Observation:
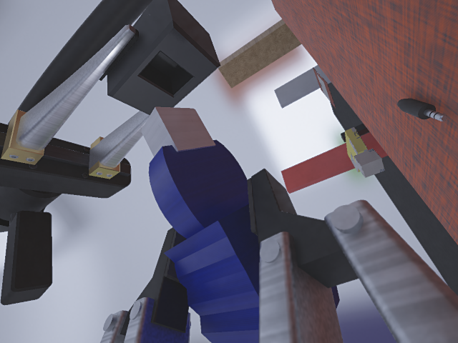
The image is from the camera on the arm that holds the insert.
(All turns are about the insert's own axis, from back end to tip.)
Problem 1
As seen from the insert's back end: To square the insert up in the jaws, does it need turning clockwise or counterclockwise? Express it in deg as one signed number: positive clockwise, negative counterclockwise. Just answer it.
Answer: 13
